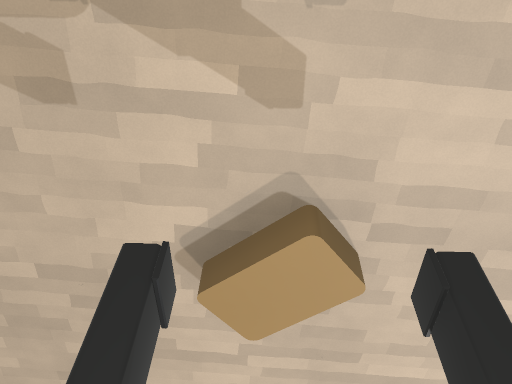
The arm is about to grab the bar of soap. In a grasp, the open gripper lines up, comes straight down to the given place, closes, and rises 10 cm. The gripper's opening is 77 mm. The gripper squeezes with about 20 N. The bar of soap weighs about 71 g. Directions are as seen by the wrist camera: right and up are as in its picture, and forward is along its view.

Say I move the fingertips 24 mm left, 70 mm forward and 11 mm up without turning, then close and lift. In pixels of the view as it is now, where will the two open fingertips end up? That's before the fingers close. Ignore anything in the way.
(151, 218) and (311, 222)

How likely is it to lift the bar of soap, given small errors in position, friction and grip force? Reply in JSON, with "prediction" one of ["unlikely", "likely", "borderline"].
{"prediction": "unlikely"}

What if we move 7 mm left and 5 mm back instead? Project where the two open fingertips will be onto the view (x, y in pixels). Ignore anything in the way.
(145, 269) and (400, 276)

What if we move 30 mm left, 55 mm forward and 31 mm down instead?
(131, 313) and (303, 319)

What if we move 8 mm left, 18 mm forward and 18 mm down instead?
(162, 307) and (376, 314)
